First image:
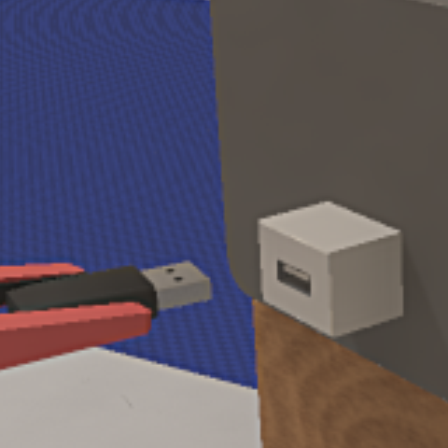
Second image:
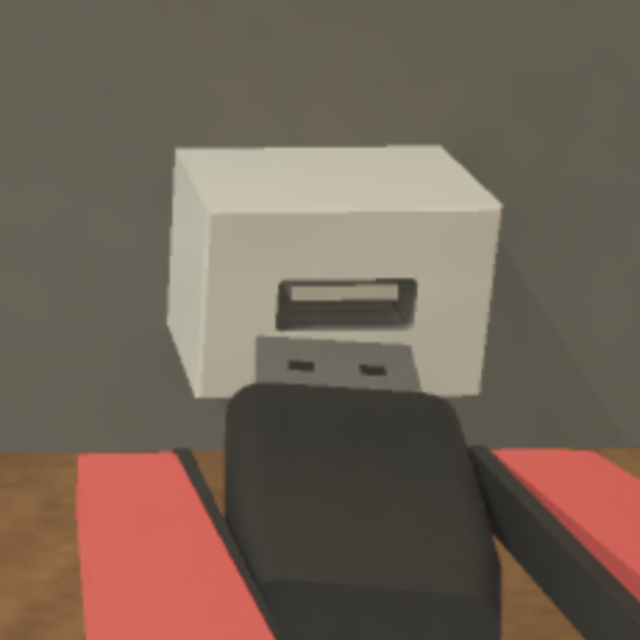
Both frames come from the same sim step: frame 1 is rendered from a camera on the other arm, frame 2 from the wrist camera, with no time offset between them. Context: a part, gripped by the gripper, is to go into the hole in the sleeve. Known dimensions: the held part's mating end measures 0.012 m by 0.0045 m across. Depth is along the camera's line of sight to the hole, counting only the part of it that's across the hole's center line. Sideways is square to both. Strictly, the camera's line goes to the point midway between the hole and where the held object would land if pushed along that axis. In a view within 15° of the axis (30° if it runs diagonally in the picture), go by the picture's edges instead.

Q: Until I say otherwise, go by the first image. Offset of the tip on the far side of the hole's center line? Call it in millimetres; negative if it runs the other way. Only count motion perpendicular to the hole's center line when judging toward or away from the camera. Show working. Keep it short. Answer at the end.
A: The first image: tip at (201, 280), hole at (293, 278)
The second image: tip at (330, 364), hole at (346, 305)
Let g be the gap along the axis, d the offset away from the first image's camera, and s the offset downward in the first image
s ≈ -4.9 mm
In the first image it looks 18.4 mm out along the axis: 0.86 g + 0.51 d = 18.4
In the second image it looks -3.6 mm across the axis (right is positive): -0.99 d - 0.17 s = -3.6
Solving: g = 18.7 mm, d = 4.5 mm
Answer: +4.5

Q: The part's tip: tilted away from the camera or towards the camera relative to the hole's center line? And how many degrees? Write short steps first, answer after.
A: If it were straight, the part would be seen about 63° from end-on
It's seen about 72° from end-on
Its back end leans 72 - 63 = 9° away from the camera, so its tip points towards the camera
Answer: towards, 9 degrees

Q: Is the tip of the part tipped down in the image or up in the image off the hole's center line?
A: down

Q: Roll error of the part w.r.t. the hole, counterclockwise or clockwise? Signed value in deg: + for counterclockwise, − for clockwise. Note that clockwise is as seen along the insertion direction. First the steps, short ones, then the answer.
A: Across its tip, its midline runs from (200, 269) to (201, 290)
Matched to the hole, that would run from (200, 269) to (201, 290)
So it's rolled about 0°
Answer: 0
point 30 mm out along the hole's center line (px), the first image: (169, 314)
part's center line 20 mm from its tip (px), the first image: (107, 298)
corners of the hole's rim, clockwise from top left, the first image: (276, 258), (310, 275), (311, 298), (277, 281)
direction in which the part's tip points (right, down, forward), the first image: [0.91, -0.19, 0.37]
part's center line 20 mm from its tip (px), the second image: (346, 483)
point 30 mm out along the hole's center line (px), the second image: (447, 459)
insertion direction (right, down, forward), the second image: [0.01, -0.35, 0.94]
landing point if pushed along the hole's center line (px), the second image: (280, 279)
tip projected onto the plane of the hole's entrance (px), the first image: (277, 258)
